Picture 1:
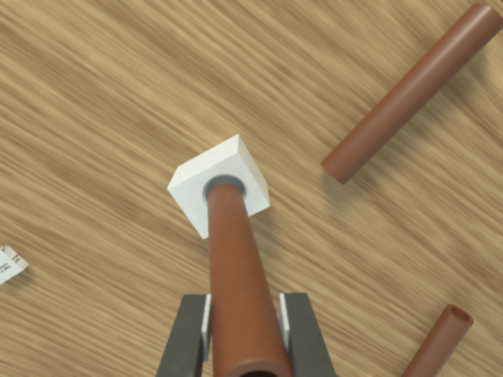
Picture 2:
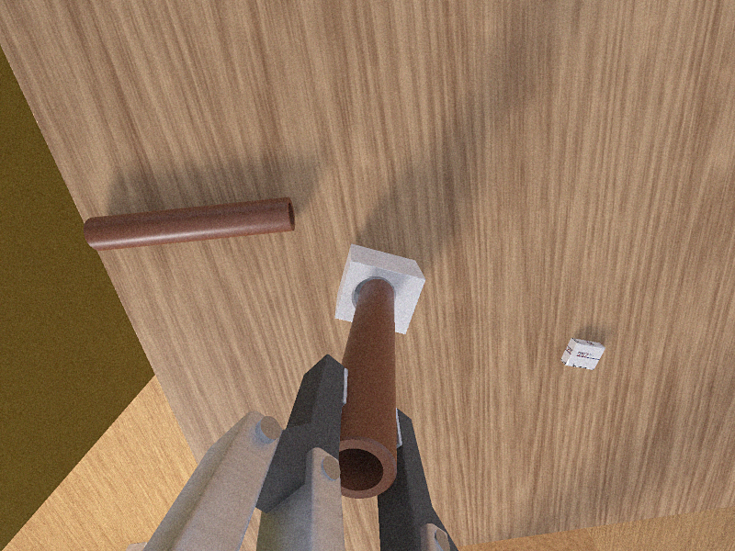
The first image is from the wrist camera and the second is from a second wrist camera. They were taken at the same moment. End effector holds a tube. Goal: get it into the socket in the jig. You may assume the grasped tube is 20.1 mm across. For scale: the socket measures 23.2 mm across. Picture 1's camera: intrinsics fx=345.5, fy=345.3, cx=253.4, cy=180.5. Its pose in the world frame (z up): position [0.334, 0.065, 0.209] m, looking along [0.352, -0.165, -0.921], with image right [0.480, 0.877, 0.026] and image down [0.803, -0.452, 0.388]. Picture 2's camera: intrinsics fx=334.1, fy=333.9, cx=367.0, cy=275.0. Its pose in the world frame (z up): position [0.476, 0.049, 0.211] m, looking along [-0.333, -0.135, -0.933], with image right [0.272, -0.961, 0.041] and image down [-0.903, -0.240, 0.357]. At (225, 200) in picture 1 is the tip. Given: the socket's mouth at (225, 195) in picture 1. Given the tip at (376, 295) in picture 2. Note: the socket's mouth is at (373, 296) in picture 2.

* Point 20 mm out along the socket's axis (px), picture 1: (223, 212)
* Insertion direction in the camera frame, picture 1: [-0.03, -0.39, 0.92]
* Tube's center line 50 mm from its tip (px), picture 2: (371, 337)
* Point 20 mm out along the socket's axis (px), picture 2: (376, 312)
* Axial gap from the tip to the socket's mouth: 0.14 cm
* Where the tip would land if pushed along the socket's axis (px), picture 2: (376, 294)
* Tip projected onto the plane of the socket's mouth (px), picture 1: (225, 199)
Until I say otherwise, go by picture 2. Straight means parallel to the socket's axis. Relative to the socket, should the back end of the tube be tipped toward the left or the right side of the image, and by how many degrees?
Toward the right side, 6 degrees
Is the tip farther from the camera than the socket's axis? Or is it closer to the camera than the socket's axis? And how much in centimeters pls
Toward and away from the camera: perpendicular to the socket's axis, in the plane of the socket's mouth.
Closer, 0.12 cm
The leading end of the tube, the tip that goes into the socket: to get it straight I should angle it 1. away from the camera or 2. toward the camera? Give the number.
2
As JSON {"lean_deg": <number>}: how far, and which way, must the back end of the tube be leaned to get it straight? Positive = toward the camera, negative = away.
{"lean_deg": -4}
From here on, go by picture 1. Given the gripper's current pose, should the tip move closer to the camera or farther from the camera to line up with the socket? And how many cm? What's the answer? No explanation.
Closer, 0.23 cm
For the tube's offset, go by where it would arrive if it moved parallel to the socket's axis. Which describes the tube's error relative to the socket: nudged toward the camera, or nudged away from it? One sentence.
It's nudged away from the camera.
